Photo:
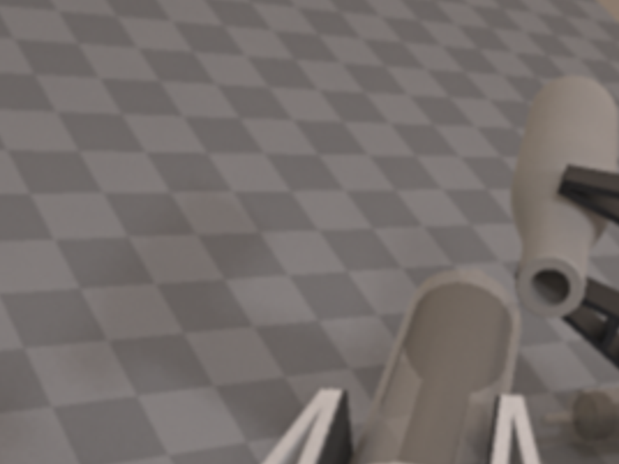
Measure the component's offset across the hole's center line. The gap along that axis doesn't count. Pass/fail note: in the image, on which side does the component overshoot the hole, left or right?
Left
